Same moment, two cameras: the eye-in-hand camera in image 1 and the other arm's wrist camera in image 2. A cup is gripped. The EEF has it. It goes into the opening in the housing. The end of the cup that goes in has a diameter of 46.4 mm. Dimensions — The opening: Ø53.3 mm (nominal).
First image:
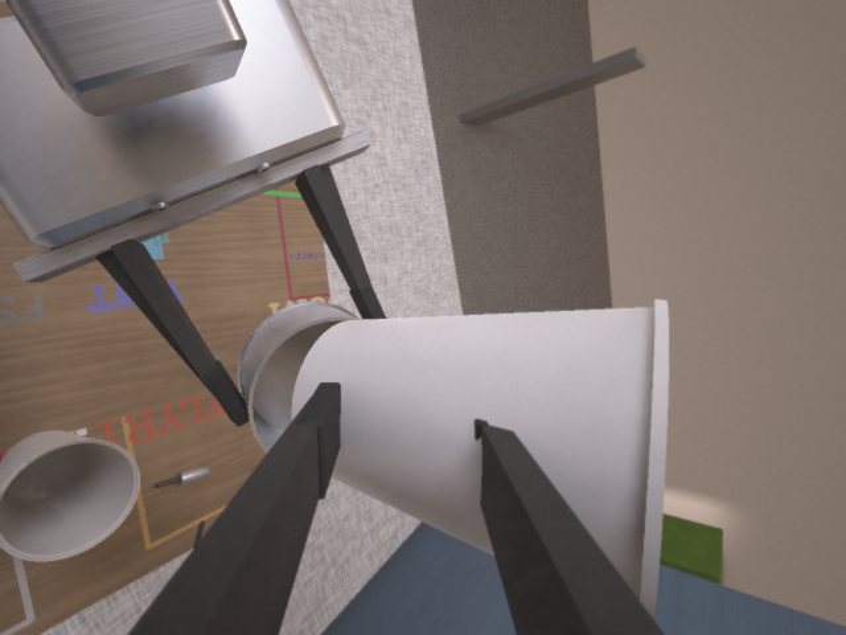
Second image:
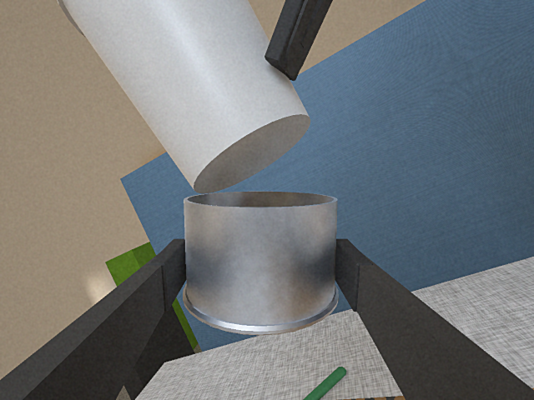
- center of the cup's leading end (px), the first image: [348, 395]
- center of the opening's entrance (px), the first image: [336, 397]
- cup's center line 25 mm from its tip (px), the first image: [419, 409]
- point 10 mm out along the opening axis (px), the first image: [344, 407]
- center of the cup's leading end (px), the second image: [253, 158]
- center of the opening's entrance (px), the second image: [260, 197]
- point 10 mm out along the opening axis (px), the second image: [260, 170]
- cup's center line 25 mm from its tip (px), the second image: [218, 101]
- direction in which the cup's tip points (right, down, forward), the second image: [0.51, 0.85, -0.12]
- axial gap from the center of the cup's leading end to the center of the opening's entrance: 14 mm
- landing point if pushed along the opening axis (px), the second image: [253, 198]
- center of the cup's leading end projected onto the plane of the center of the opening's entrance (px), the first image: [336, 382]

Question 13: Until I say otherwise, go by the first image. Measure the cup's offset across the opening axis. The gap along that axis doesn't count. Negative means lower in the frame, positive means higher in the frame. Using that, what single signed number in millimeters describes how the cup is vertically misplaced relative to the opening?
+5 mm

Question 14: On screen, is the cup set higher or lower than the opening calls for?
higher

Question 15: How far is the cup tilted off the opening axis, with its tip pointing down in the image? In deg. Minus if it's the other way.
1

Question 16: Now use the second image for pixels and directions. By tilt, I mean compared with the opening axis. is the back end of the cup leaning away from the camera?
yes

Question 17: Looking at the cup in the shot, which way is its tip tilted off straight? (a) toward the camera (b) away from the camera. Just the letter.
a
